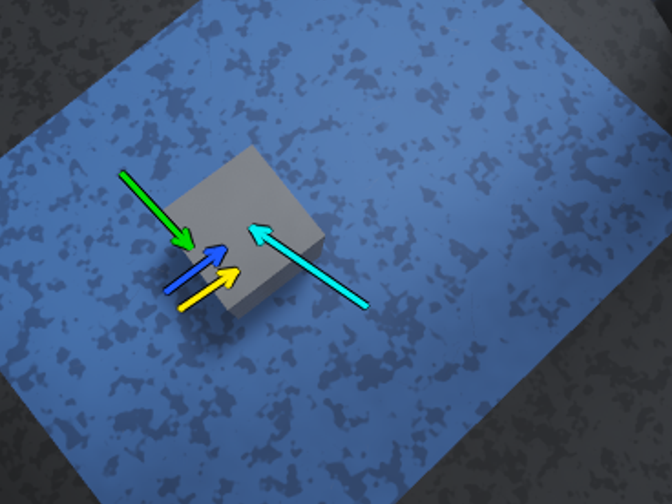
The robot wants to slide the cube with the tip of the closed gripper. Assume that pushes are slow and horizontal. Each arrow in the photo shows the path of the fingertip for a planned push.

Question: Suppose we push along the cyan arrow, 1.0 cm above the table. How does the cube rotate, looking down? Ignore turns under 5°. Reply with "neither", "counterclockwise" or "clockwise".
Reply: counterclockwise
